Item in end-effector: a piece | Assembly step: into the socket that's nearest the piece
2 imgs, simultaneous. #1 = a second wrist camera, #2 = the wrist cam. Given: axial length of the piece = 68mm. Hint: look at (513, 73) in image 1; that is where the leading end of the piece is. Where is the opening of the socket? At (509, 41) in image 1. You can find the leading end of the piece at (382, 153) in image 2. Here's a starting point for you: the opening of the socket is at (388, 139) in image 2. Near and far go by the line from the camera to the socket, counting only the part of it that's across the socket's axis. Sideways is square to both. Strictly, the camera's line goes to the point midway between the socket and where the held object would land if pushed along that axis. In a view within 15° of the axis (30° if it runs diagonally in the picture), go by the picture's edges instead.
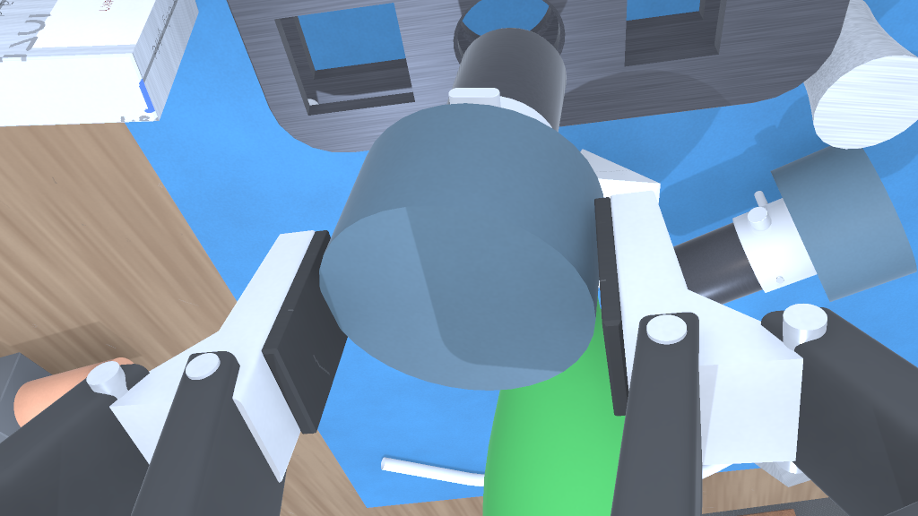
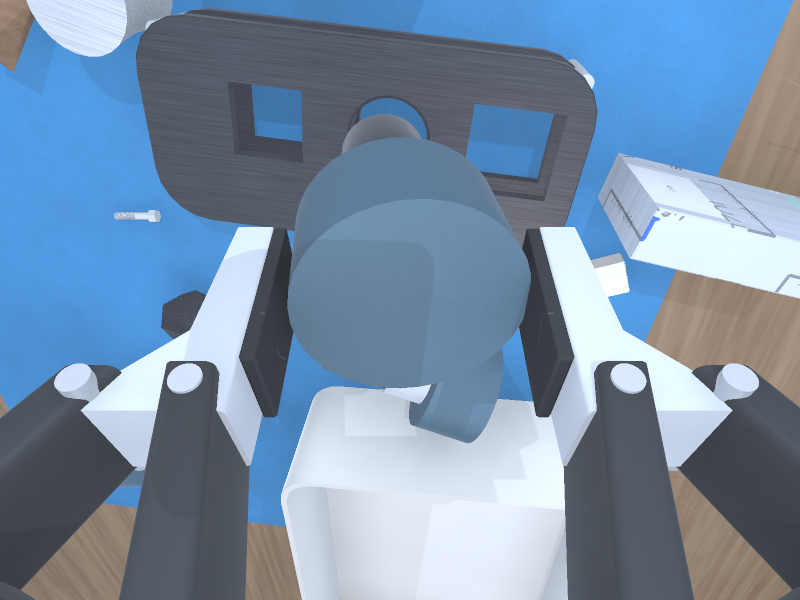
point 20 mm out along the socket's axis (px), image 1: (516, 94)
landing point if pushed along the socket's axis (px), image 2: (388, 139)
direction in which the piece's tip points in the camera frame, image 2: [-0.11, -0.63, 0.77]
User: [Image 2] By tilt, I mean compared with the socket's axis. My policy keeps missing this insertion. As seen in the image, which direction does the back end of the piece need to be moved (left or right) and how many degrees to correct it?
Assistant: Left, 12.8 degrees
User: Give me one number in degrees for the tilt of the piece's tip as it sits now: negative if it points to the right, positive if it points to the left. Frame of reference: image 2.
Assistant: +12.8°
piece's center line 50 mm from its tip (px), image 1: (473, 232)
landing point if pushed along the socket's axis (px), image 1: (508, 41)
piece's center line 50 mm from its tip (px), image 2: (401, 252)
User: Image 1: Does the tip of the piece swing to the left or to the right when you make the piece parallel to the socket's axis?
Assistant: left
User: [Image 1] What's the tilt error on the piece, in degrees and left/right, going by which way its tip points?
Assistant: 12.2° right
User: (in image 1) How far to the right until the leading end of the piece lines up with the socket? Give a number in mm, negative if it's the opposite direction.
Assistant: 0.0
